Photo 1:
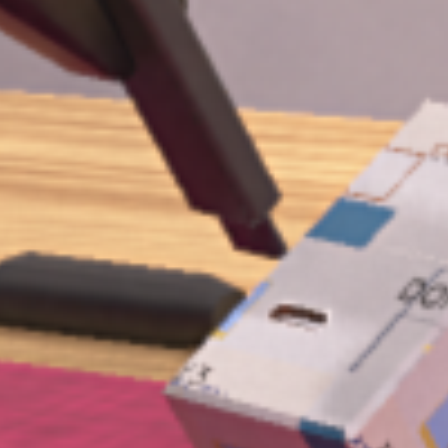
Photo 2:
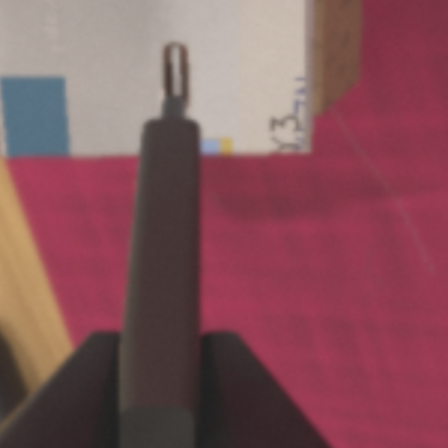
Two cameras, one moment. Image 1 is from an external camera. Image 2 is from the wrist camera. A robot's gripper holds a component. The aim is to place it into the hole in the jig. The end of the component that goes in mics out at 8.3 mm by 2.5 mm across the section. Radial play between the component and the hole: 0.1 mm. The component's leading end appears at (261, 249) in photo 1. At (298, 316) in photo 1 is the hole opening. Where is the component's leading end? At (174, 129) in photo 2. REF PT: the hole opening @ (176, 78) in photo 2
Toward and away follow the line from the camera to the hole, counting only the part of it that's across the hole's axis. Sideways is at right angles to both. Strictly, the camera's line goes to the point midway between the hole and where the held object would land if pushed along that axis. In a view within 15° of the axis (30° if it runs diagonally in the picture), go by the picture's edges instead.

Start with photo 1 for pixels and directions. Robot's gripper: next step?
It's lined up and straight, so guide it straight in.
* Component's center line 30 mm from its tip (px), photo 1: (153, 47)
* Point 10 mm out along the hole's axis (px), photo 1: (264, 253)
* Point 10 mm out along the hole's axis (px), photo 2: (173, 126)
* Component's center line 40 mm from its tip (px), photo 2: (158, 438)
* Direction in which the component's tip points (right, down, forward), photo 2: [0.00, -0.40, 0.92]
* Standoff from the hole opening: 10.6 mm
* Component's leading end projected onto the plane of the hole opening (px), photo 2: (176, 78)
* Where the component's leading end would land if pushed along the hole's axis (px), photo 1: (297, 317)
